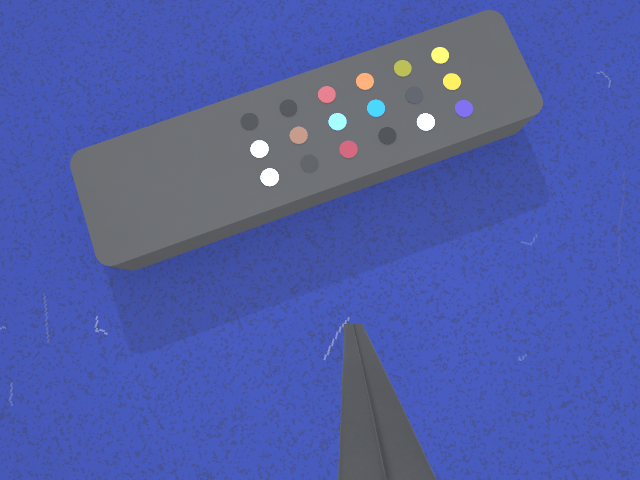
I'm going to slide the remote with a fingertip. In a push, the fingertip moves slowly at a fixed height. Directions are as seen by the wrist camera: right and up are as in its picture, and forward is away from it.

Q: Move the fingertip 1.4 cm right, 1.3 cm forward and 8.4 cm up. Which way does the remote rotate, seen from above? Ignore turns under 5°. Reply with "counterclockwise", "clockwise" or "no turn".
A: counterclockwise
